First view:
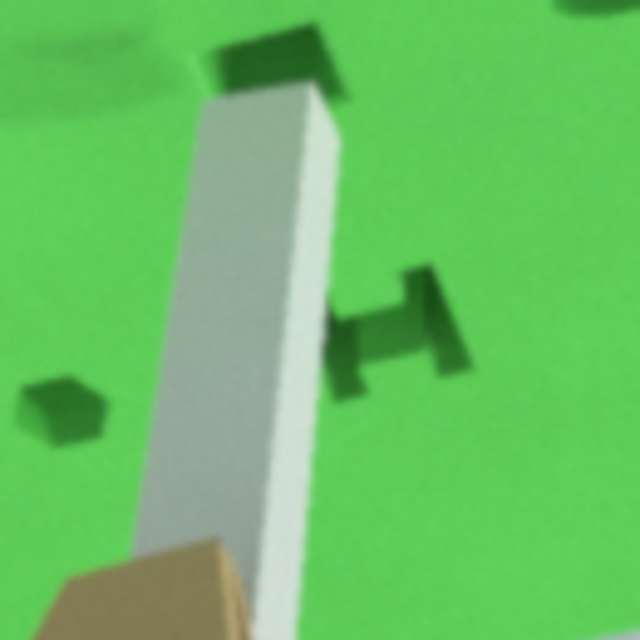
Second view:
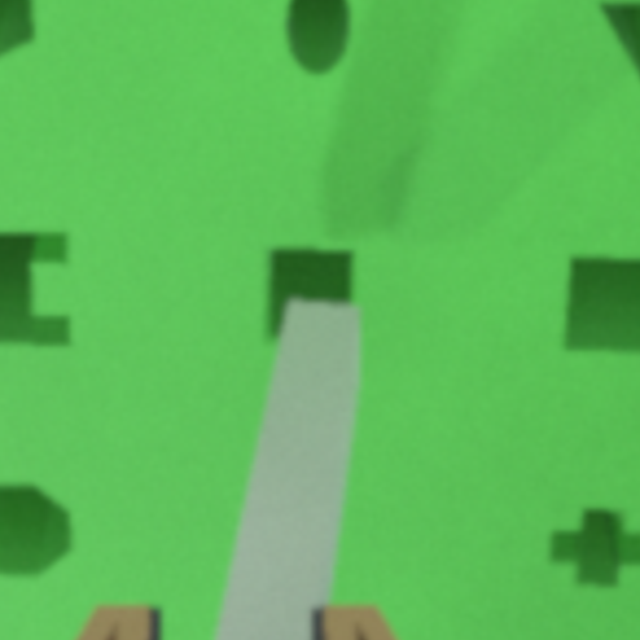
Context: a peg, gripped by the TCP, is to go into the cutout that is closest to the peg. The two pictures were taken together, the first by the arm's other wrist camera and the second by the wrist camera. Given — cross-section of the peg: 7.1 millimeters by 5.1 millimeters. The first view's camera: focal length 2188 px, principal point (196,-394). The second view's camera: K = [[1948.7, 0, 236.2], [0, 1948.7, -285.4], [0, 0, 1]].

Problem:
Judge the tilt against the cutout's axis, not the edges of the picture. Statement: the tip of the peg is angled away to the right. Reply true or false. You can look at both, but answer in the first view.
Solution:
true
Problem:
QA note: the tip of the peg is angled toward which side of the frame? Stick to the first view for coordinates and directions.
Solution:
Right
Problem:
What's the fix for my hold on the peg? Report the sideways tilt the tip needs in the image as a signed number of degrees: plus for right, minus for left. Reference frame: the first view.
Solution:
-6°
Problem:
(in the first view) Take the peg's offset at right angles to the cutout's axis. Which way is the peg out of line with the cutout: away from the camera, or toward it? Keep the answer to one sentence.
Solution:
It is out of line toward the camera.
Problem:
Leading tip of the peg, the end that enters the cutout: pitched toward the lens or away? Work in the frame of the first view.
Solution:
Toward the lens
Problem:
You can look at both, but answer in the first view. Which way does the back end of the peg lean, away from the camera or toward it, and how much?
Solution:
Away from the camera, 9 degrees.
